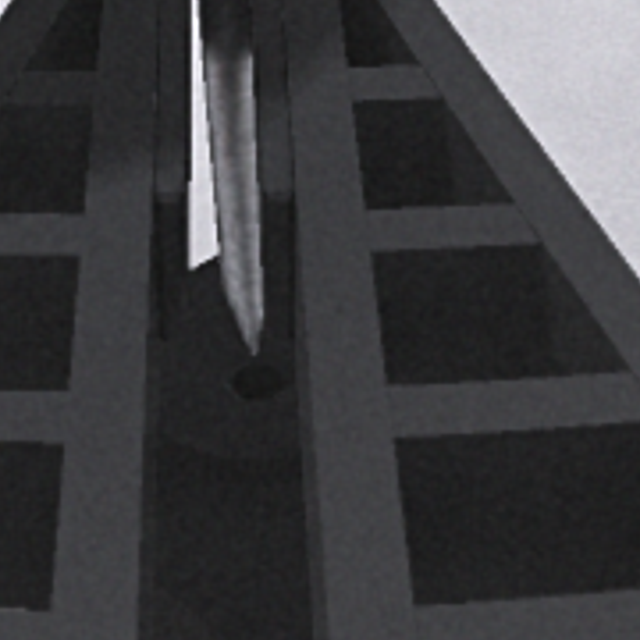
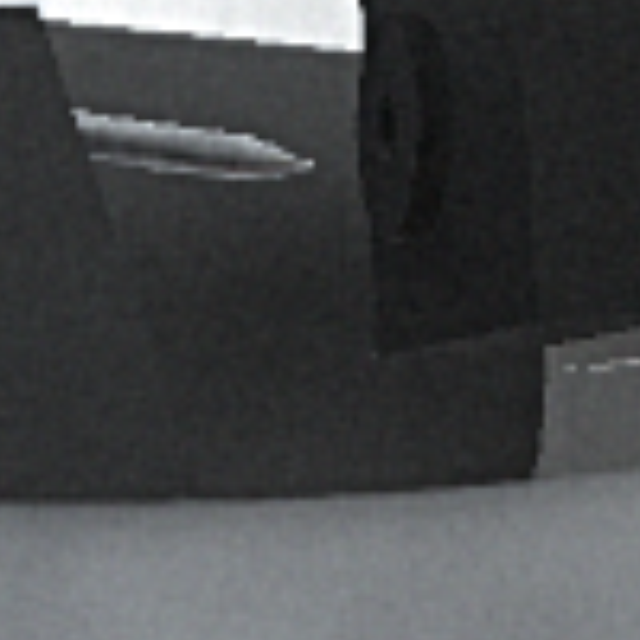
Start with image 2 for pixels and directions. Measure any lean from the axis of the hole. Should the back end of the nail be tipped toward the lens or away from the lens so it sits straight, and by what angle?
Toward the lens, 20°
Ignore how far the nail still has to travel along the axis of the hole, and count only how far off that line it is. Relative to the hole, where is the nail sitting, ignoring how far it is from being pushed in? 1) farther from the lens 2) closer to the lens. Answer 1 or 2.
2
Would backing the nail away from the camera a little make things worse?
No
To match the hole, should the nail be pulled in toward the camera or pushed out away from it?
Pushed out
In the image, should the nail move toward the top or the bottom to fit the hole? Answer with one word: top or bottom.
top
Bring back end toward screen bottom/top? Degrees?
Toward screen bottom, 8°
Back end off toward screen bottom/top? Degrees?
Toward screen top, 8°
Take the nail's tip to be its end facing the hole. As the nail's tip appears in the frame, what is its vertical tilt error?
Tip tilted down
